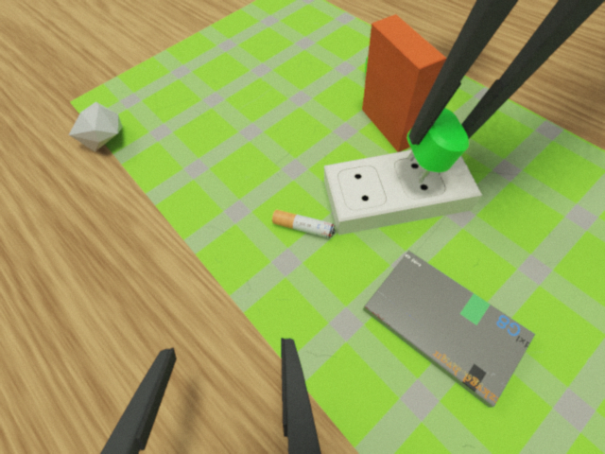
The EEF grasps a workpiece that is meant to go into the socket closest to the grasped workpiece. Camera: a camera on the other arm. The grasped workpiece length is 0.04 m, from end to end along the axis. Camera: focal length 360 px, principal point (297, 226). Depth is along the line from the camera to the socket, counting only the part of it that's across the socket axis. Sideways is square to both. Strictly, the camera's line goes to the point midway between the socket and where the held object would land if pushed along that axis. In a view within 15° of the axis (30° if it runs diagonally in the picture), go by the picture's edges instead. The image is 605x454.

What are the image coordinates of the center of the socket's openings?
(419, 176)

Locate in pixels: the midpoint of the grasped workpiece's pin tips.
(414, 169)

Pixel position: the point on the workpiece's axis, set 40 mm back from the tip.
(447, 125)

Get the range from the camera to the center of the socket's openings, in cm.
26.7 cm

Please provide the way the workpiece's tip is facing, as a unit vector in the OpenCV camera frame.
[-0.21, 0.52, 0.83]

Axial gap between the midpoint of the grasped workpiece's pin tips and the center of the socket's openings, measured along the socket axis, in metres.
0.0087 m

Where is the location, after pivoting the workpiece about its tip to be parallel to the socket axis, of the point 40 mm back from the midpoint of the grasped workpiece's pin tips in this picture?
(428, 126)

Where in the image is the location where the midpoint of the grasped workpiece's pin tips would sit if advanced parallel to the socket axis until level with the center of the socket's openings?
(411, 177)

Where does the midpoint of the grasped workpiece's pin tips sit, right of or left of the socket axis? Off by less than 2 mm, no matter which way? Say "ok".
Left

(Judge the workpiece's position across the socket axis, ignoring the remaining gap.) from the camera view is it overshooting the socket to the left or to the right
to the left

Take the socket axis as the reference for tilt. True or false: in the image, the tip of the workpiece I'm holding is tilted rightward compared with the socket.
False

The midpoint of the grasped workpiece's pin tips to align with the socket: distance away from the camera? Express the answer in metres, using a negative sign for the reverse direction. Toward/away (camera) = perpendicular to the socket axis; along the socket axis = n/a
0.0030

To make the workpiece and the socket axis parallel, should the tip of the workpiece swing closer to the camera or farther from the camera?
Farther

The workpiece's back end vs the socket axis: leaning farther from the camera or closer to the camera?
Farther

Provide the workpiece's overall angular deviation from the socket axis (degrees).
16 degrees
